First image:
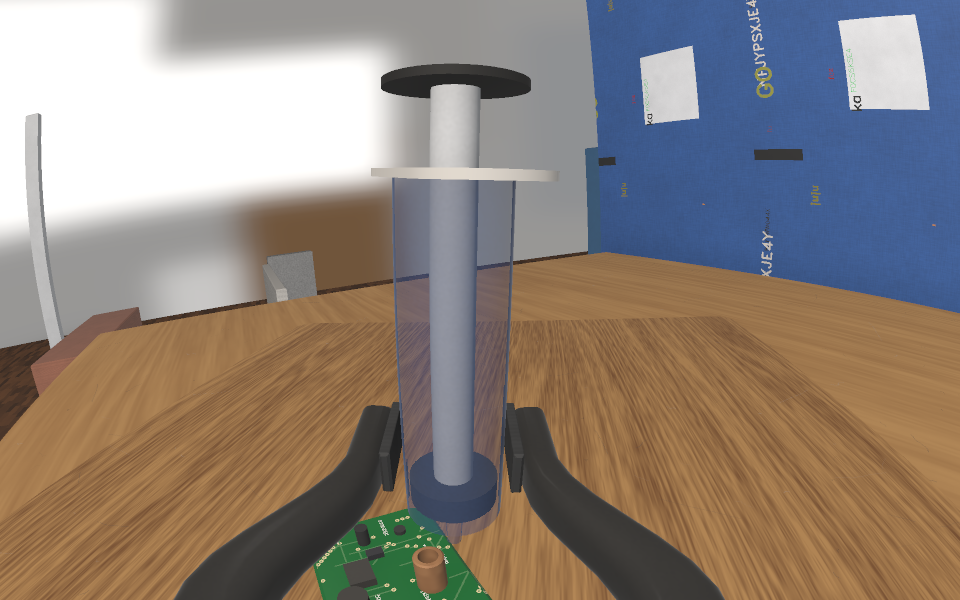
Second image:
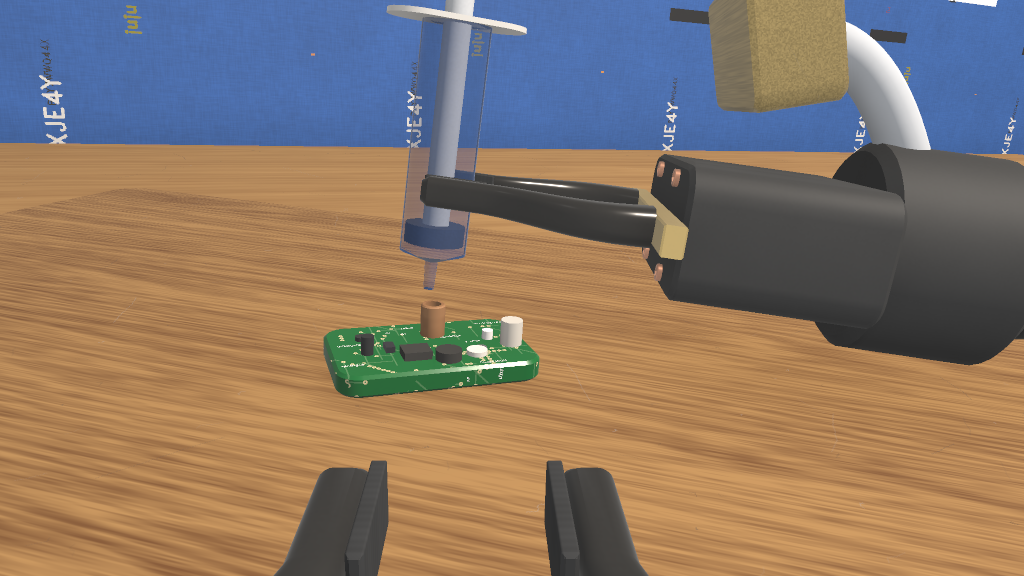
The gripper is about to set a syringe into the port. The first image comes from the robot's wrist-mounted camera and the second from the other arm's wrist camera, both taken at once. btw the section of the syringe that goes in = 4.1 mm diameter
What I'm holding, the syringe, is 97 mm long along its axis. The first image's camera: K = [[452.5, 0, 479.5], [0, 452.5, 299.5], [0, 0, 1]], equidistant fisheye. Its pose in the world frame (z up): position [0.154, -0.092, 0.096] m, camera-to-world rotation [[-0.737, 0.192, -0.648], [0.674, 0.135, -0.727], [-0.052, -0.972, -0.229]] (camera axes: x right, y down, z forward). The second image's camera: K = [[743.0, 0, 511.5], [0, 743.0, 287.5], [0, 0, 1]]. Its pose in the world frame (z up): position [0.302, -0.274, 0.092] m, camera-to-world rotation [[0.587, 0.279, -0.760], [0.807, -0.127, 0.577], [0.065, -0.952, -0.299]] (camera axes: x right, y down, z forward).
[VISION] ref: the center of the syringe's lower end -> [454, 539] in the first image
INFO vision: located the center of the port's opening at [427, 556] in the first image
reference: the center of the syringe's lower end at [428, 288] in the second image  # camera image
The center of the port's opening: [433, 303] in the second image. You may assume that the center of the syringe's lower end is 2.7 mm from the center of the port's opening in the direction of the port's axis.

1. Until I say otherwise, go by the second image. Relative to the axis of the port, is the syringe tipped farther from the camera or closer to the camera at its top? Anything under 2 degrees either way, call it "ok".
Farther
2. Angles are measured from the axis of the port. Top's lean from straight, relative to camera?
3.4° away from the camera.
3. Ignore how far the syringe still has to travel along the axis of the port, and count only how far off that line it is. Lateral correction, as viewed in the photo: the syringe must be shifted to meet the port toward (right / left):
Right
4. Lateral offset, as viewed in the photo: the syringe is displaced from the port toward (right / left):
Left
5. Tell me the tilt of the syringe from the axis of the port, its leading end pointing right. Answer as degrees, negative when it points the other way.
-4.3
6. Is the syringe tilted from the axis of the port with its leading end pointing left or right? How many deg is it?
Left, 4.3 degrees
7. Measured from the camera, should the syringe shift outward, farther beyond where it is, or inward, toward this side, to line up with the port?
Inward
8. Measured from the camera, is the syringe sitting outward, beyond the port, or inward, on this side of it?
Outward
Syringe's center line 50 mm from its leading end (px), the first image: [452, 348]
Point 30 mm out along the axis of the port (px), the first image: [411, 453]
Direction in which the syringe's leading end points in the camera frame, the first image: [-0.02, 0.96, 0.29]
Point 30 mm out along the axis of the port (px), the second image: [436, 209]
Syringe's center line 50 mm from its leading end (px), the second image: [445, 129]
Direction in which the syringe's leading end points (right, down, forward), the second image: [-0.13, 0.96, 0.23]
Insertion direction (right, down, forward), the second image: [-0.06, 0.95, 0.30]
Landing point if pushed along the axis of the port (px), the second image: [428, 296]
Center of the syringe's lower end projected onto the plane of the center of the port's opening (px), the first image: [455, 547]
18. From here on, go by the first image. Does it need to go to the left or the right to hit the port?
left
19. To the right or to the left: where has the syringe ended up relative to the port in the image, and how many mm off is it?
To the right, 7 mm
